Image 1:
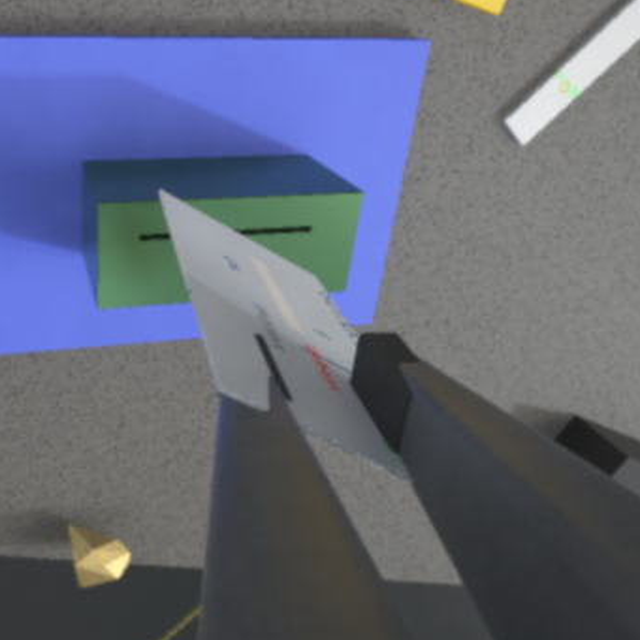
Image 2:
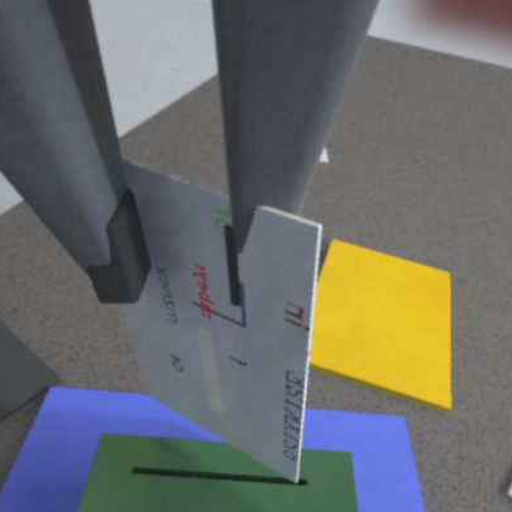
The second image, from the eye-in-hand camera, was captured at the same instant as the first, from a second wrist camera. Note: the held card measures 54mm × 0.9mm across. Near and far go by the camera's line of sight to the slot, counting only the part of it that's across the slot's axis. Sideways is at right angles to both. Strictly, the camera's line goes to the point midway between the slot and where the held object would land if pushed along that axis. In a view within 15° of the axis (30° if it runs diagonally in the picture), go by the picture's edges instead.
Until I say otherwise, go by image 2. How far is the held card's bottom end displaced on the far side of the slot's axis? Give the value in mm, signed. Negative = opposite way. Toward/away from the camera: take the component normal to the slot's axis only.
+5.8

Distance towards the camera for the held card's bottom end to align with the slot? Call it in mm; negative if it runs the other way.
+5.8

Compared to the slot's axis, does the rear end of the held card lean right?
no

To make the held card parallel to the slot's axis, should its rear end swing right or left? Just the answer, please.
right

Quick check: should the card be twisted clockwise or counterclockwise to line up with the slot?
counterclockwise

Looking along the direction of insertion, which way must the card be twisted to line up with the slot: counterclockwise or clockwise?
counterclockwise

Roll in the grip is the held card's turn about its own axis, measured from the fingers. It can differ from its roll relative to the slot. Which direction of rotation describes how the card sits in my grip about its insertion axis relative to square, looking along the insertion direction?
Clockwise

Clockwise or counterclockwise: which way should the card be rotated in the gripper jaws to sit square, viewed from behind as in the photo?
Counterclockwise

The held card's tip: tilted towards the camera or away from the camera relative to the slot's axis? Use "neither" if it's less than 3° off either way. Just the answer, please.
neither

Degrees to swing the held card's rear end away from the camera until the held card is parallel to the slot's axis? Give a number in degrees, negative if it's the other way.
-1
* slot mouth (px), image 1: (227,233)
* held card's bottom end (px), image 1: (239,235)
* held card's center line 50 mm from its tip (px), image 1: (292,332)
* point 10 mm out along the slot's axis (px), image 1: (238,247)
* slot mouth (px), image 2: (221,476)
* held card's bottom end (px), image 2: (218,436)
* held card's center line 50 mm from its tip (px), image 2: (200,323)
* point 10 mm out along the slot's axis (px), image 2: (222,462)
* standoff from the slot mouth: 14.4 mm
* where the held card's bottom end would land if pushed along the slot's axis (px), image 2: (217,458)
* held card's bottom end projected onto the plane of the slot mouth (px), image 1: (223,215)

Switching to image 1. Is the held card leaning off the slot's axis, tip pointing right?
yes

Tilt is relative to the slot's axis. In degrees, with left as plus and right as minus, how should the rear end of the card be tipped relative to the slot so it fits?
-5°
